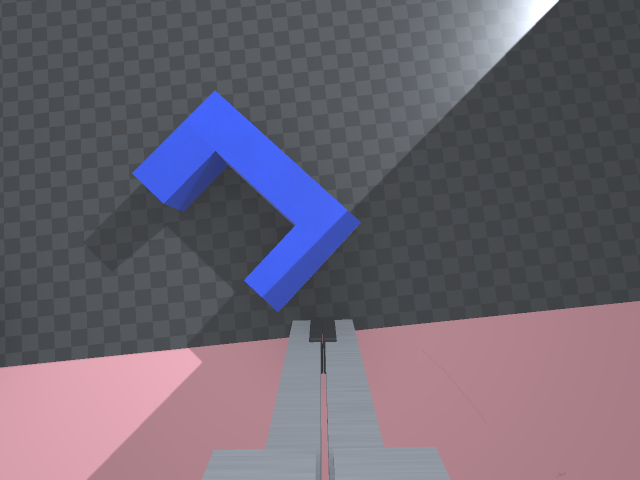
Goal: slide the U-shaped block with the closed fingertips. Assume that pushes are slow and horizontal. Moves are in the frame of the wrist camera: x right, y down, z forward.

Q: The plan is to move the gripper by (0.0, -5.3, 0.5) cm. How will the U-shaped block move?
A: It slides, and turns counterclockwise by about 15° (seen from above).

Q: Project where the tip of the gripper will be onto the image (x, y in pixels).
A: (322, 221)

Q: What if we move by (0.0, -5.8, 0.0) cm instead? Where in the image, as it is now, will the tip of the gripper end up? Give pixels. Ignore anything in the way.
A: (322, 212)
